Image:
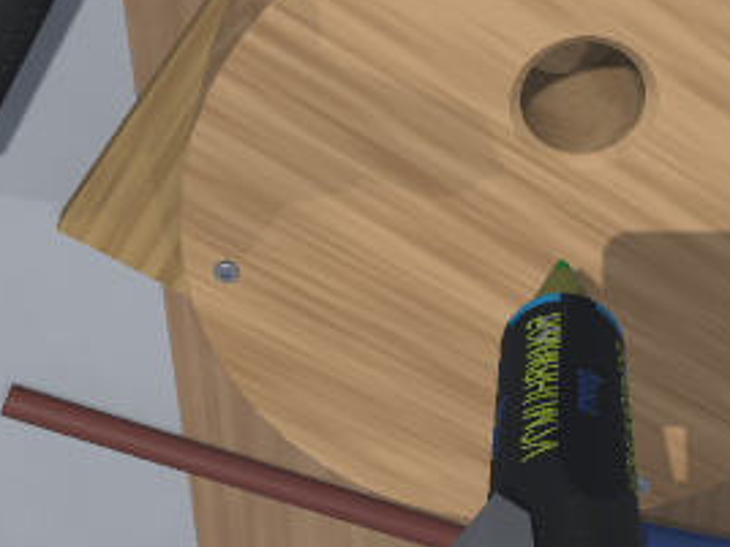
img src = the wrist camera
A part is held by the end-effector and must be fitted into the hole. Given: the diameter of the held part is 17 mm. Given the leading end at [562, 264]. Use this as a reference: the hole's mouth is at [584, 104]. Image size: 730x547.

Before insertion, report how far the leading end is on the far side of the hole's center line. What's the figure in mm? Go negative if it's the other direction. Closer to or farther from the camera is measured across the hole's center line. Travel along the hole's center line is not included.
8.6
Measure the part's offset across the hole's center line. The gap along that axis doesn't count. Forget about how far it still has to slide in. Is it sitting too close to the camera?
No
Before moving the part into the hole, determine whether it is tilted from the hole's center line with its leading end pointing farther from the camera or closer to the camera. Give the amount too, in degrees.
Farther, 11.9°
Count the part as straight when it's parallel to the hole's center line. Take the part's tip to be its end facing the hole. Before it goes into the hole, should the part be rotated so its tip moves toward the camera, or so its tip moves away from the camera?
It should be rotated so its tip moves toward the camera.
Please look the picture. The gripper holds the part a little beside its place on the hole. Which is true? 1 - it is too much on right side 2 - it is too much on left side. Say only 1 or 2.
2
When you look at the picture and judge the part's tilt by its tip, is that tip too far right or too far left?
The tip is too far right.
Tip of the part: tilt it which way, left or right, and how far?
3.4° to the left
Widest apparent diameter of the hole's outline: 127 px
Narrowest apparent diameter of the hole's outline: 111 px
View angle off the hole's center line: 28.5°
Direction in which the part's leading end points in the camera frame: [0.00, -0.35, 0.94]
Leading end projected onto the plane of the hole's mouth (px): [542, 157]
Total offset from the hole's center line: 12.3 mm
